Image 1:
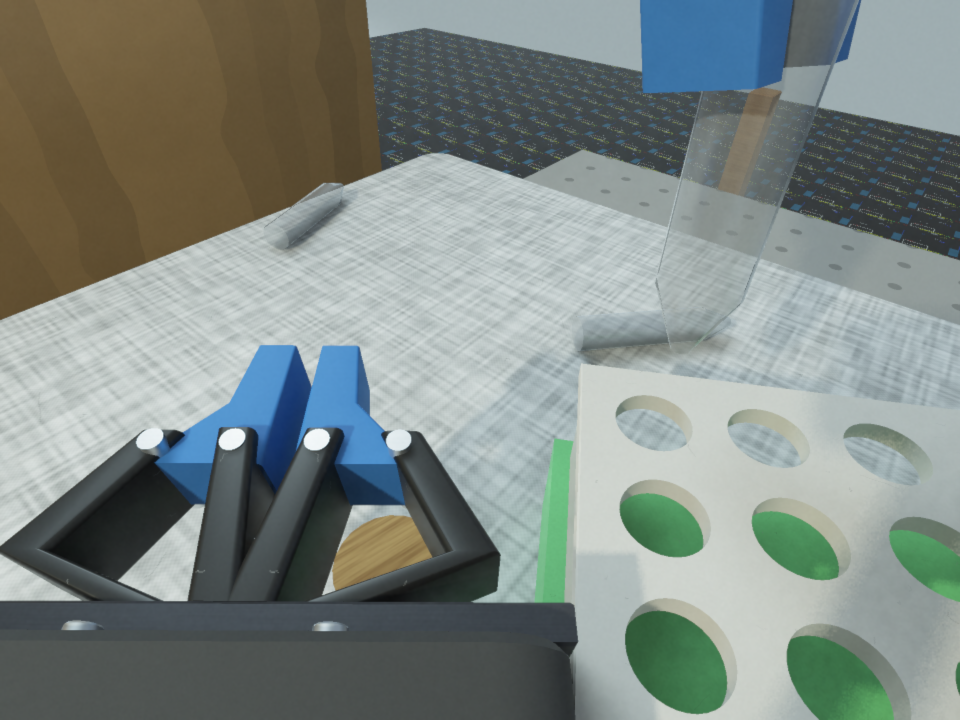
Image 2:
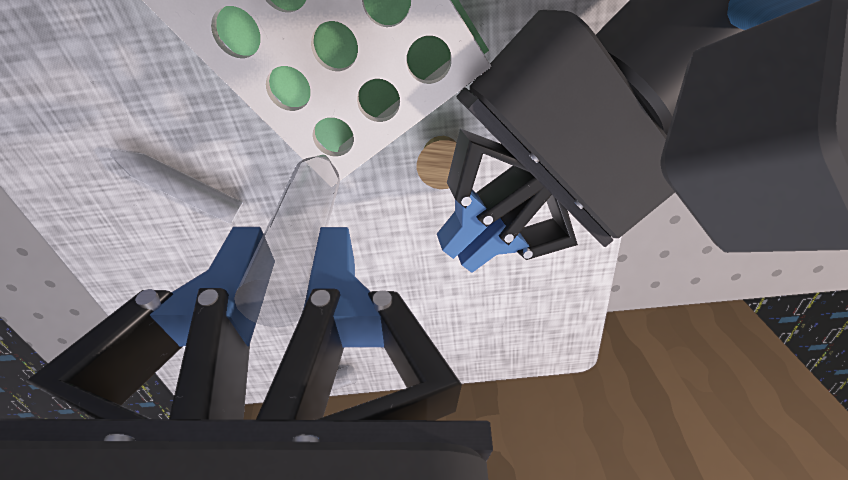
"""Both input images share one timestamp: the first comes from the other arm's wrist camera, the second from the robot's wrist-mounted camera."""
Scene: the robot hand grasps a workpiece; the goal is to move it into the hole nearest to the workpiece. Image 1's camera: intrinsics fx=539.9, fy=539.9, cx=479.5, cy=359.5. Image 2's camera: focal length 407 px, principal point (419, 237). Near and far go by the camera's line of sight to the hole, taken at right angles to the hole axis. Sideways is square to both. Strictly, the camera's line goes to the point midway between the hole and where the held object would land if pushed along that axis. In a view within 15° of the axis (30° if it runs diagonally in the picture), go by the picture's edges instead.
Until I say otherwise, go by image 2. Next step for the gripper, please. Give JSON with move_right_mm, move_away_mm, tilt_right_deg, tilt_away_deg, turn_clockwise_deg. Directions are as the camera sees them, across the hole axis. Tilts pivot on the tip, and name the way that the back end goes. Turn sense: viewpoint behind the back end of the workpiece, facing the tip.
{"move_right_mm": 0.4, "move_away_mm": -0.1, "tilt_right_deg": -1, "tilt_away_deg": -1, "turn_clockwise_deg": 0}
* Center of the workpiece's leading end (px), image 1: (680, 347)
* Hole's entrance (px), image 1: (653, 421)
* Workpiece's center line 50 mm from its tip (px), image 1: (756, 102)
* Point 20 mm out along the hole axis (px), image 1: (674, 360)
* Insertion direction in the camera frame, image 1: [-0.03, 0.76, 0.65]
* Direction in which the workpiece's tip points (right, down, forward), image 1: [-0.01, 0.77, 0.64]
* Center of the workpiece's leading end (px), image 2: (323, 159)
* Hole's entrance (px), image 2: (333, 137)
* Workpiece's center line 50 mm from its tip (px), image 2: (297, 232)
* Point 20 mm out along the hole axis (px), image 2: (326, 155)
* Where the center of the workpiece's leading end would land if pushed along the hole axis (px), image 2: (332, 137)
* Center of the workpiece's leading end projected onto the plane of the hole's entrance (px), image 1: (654, 421)
